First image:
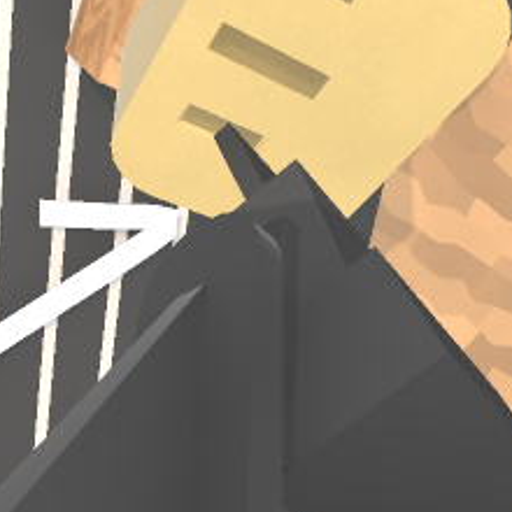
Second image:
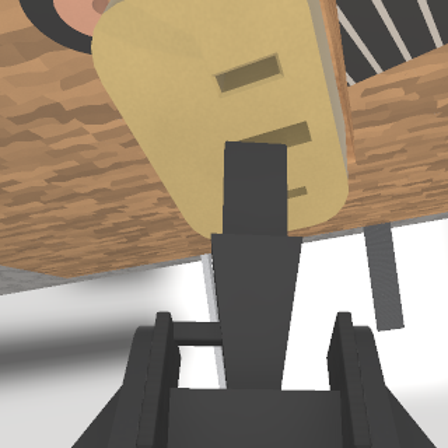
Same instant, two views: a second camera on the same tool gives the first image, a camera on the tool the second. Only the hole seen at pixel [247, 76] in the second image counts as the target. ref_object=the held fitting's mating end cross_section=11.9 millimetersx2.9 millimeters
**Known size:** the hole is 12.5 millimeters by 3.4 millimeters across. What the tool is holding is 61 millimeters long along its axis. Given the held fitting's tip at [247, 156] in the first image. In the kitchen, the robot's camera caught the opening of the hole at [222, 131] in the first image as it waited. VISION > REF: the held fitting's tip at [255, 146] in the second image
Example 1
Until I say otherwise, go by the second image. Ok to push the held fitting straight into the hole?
No. Tilt the held fitting's rear end 7° left and 21° to the near side, pivoting on its tip. Turn it 25° counterclockwise, as seen from its rear end. Move the held fitting 4 mm left and 7 mm to the near side. Then push it straight in.

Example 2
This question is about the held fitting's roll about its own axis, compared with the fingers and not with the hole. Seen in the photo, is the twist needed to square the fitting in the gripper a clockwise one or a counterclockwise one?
It's a counterclockwise twist.

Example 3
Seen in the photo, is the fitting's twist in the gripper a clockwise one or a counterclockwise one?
It's a clockwise twist.

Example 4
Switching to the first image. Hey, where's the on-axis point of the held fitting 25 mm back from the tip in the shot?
[300, 253]

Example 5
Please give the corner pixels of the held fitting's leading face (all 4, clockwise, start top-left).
[213, 135], [229, 122], [278, 176], [263, 188]

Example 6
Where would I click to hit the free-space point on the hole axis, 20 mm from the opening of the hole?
[222, 230]

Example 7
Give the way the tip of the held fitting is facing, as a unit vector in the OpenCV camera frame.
[-0.33, -0.62, 0.71]

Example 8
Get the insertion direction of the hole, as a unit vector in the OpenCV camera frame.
[-0.07, -0.84, 0.53]

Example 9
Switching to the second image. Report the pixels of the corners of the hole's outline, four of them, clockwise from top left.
[214, 78], [274, 57], [280, 75], [221, 94]

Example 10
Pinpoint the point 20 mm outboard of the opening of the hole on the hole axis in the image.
[237, 136]

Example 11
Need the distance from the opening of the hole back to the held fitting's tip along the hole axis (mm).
12

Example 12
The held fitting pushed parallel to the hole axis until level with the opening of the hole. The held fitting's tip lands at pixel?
[259, 111]

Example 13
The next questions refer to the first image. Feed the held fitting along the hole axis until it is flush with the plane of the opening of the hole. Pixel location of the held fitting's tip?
[245, 98]

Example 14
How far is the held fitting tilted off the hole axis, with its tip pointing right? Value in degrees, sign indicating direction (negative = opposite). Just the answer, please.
-13
